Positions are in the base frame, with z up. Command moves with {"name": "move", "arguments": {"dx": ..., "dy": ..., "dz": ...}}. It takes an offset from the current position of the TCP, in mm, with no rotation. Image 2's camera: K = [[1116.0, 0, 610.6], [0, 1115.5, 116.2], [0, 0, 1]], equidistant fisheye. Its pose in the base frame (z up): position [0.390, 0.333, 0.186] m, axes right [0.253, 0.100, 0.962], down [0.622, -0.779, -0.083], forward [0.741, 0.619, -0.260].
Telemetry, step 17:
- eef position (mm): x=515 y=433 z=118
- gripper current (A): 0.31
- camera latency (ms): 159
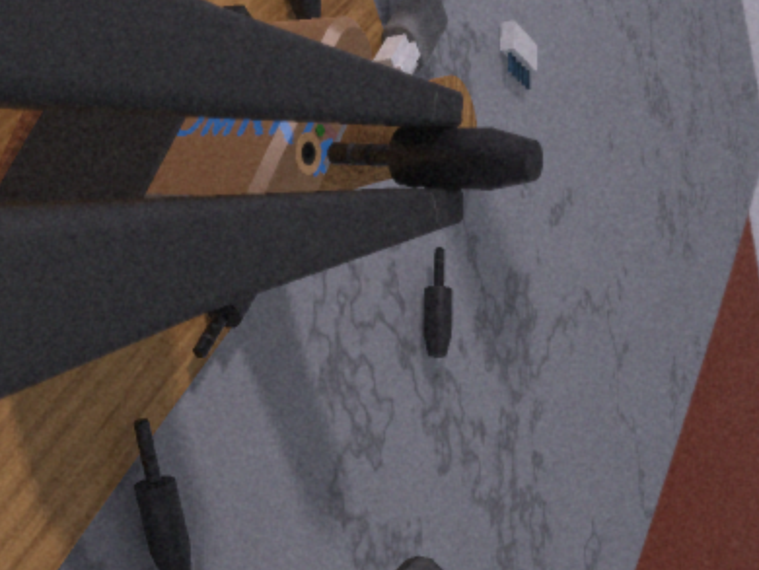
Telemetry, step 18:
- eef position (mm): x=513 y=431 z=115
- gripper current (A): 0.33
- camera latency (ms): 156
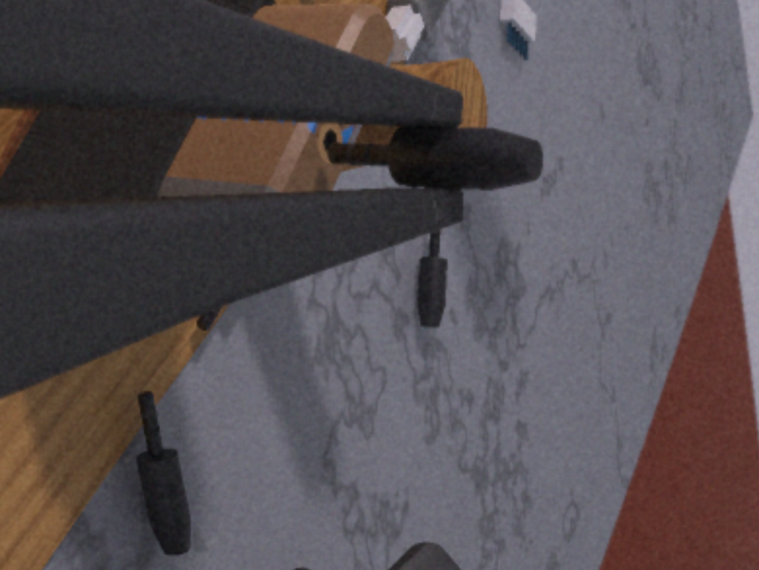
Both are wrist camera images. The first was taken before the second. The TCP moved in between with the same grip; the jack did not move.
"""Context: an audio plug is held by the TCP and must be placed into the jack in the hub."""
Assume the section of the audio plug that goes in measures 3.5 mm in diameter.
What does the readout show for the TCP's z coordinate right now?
115 mm

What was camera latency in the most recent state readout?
156 ms
